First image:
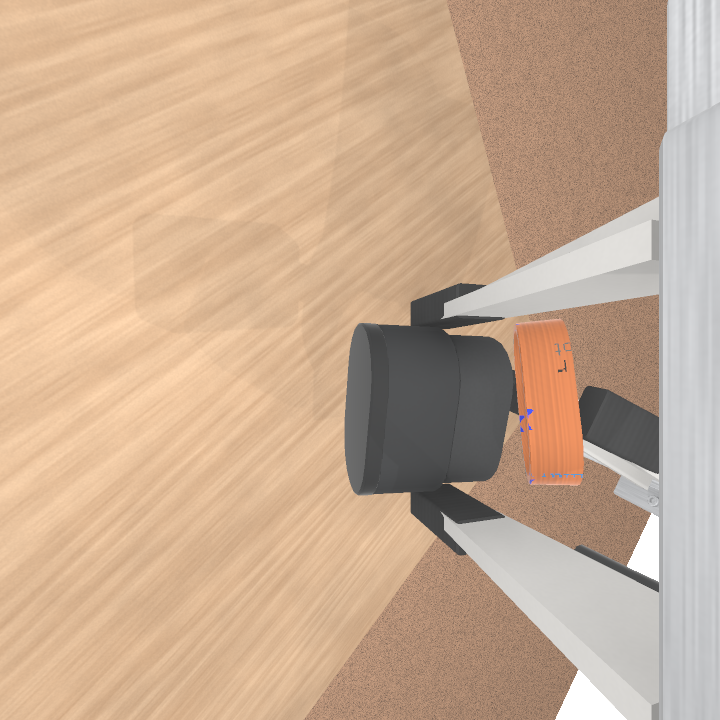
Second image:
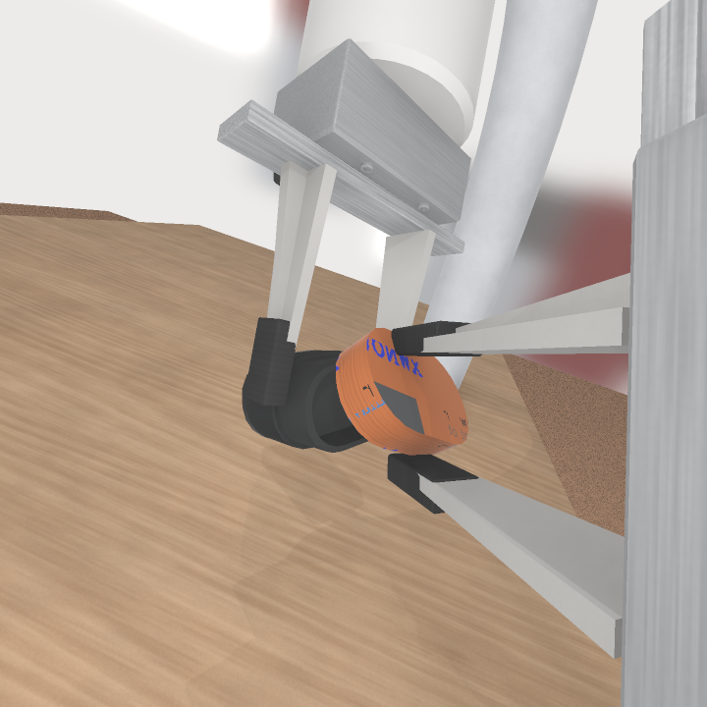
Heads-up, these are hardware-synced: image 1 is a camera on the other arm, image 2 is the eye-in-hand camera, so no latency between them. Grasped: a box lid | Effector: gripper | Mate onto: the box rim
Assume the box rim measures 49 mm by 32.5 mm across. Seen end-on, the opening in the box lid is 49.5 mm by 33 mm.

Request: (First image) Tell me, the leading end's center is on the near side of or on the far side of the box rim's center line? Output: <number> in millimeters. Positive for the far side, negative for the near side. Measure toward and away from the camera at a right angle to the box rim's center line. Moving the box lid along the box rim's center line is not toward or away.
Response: -1.9

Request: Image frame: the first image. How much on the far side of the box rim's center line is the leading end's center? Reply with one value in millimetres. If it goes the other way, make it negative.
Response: -1.9

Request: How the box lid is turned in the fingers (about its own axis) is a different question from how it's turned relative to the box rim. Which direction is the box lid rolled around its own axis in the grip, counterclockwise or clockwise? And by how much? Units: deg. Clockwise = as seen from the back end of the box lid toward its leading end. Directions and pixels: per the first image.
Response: 20° clockwise

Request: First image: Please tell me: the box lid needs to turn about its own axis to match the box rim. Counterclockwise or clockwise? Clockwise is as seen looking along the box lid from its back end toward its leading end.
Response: Counterclockwise

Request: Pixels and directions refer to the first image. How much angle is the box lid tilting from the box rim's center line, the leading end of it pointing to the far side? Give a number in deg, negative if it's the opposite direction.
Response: +31

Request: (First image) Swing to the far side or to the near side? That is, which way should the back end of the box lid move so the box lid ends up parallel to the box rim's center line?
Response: Far side

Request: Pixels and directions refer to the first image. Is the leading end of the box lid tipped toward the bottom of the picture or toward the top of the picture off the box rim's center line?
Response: Down

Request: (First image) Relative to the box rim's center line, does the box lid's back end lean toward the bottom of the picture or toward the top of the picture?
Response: Up

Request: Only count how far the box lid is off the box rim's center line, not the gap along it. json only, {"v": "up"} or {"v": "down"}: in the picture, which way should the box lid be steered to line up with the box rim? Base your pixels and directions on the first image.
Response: {"v": "down"}

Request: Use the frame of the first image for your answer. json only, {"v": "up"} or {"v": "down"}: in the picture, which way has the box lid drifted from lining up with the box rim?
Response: {"v": "up"}
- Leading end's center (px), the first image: (520, 402)
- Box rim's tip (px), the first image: (480, 408)
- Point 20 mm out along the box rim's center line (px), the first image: (531, 408)
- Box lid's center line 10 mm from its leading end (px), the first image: (552, 400)
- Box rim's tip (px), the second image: (358, 402)
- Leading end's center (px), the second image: (391, 402)
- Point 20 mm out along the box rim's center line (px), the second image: (397, 409)
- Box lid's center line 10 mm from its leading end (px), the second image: (412, 391)
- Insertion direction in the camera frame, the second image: [-0.67, -0.02, 0.74]
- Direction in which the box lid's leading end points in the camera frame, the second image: [-0.71, 0.47, 0.53]
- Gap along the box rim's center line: 14.5 mm
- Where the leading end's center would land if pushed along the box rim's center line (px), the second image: (363, 398)
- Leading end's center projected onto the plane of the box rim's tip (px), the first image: (482, 401)

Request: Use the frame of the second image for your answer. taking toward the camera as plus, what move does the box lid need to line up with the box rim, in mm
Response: +2.2 mm

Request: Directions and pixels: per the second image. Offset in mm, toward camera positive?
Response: -2.2 mm
